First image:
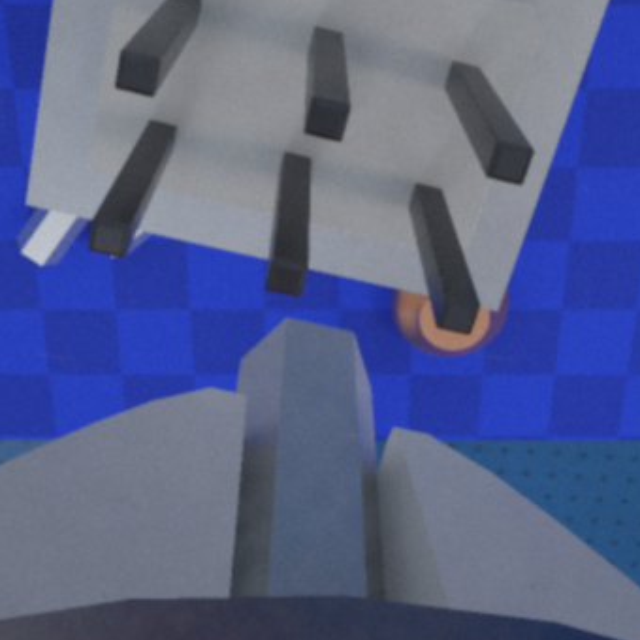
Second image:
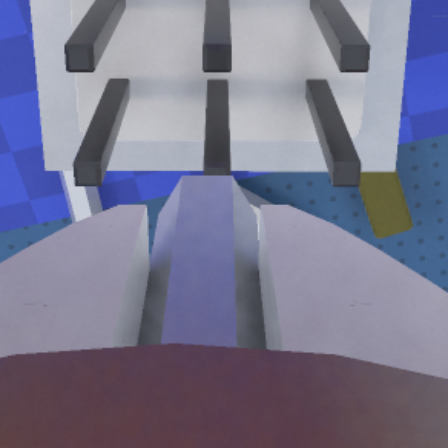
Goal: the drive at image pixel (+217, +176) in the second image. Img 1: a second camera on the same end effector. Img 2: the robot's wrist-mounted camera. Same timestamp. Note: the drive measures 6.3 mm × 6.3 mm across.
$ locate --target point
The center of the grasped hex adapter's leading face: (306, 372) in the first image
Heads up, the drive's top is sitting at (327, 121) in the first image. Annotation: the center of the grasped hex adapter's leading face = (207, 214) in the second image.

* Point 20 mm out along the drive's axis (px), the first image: (328, 159)
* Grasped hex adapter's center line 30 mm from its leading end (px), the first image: (300, 545)
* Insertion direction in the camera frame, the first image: [0.00, -0.42, 0.91]
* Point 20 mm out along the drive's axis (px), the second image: (216, 219)
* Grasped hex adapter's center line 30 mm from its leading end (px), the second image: (202, 323)
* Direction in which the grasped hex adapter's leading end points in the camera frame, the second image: [0.01, -0.32, 0.95]
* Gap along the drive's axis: 49.1 mm
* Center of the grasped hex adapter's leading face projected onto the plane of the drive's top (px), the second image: (210, 106)
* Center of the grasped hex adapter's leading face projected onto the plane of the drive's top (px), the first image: (309, 223)
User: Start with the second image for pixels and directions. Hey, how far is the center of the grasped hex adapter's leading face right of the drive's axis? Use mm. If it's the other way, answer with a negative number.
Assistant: -1.7
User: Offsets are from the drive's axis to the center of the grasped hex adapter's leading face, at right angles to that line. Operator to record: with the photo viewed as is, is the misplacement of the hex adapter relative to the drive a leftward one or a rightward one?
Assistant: Leftward
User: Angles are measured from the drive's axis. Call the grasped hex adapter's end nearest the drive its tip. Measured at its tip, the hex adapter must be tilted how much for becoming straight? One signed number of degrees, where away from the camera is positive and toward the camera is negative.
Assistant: -2°
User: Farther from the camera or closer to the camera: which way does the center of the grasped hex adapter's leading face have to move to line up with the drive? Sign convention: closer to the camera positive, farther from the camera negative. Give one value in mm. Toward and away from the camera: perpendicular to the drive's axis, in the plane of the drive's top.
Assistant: -17.1
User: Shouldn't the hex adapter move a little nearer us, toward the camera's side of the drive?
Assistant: No
